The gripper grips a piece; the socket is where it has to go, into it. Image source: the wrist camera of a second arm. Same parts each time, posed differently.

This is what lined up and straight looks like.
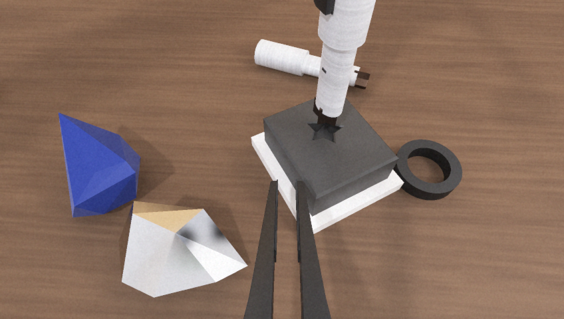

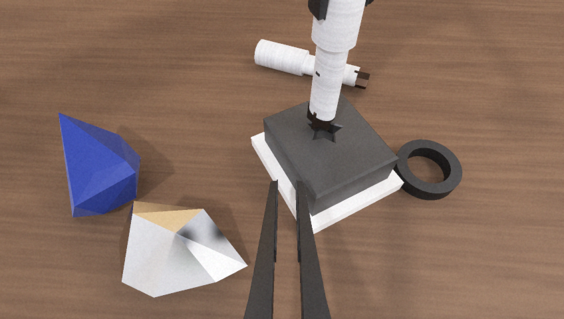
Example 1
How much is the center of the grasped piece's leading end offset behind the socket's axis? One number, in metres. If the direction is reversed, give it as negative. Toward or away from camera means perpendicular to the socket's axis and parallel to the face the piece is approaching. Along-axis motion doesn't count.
0.0013

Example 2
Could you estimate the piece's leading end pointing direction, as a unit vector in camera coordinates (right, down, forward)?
[-0.02, 0.62, 0.79]

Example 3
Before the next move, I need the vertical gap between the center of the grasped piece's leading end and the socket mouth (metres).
0.0042
